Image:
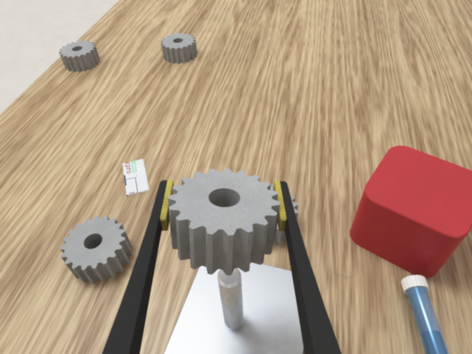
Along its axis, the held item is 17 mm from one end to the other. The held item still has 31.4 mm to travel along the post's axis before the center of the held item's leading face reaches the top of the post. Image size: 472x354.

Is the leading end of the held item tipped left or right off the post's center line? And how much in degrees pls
Left, 6°
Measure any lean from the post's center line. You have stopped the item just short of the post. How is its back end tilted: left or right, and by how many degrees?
Right, 6°
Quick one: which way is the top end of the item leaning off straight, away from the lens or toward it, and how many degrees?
Away from the lens, 13°
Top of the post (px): x=229, y=275
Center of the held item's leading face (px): x=223, y=235
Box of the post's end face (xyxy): [219, 266, 238, 284]
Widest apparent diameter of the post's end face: 19 px
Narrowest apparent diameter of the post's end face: 17 px
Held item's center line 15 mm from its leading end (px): x=224, y=202
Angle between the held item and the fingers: 96°
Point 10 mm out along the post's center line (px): x=227, y=263
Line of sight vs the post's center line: 28°
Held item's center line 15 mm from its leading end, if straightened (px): x=220, y=210
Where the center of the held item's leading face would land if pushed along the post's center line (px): x=227, y=277
